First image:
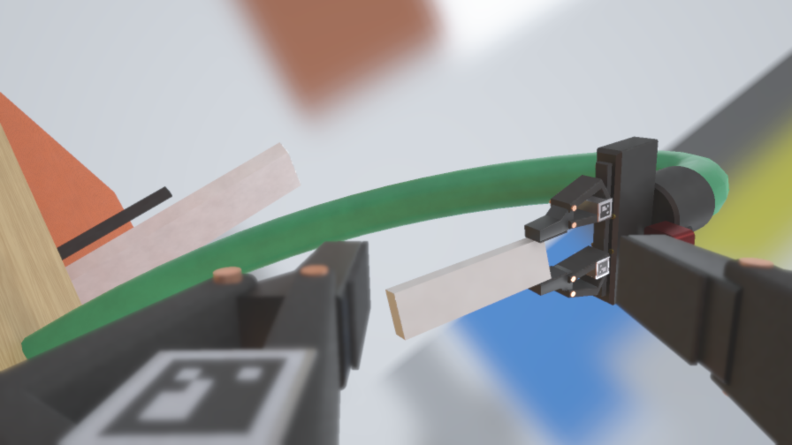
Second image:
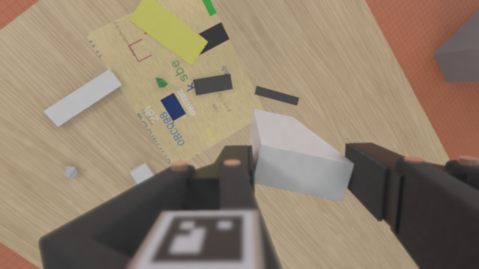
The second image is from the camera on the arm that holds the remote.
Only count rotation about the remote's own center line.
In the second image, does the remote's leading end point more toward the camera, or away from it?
away

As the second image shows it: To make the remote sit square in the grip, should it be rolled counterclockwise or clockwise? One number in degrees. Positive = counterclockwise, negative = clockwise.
13
